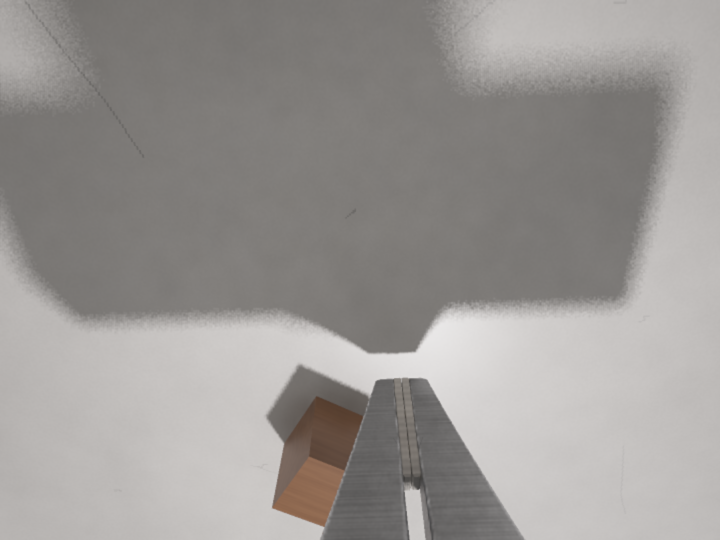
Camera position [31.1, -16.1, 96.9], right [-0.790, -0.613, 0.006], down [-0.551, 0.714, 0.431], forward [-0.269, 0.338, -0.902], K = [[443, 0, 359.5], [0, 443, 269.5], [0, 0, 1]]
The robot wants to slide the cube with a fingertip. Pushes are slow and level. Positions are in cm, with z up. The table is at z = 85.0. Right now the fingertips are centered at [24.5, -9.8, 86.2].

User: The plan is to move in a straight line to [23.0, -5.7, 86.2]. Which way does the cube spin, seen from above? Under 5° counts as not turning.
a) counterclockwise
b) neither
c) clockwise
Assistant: c
